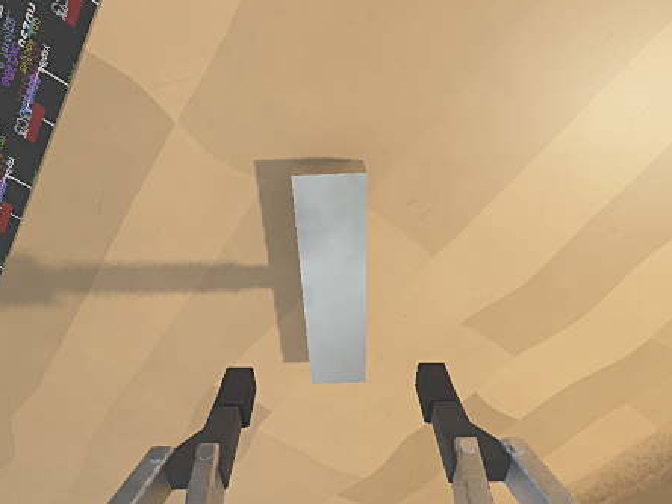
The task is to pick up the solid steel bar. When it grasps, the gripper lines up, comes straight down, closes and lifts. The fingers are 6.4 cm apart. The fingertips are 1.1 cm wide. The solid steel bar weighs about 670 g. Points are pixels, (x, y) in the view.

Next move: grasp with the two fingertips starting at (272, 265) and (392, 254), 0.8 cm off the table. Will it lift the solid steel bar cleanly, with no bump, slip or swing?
Yes.
